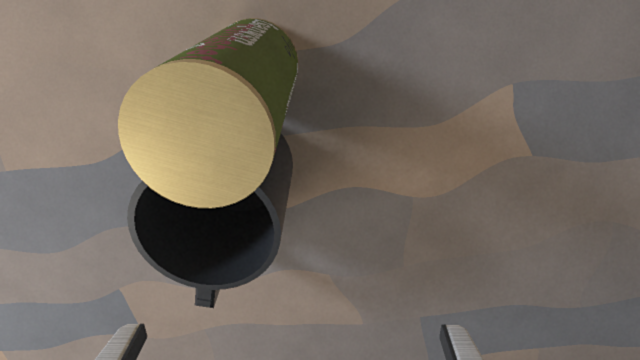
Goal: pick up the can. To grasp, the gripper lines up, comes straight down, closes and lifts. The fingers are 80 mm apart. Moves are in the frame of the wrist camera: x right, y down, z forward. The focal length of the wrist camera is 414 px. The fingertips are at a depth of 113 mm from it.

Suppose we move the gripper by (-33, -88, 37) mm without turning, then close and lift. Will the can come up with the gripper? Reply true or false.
false

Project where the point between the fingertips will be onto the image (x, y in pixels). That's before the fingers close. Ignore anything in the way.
(208, 50)

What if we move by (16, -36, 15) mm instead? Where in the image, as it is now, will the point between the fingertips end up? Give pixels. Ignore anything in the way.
(347, 196)

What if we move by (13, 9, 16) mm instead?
(337, 339)

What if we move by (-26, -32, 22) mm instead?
(217, 206)

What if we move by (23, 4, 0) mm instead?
(375, 343)
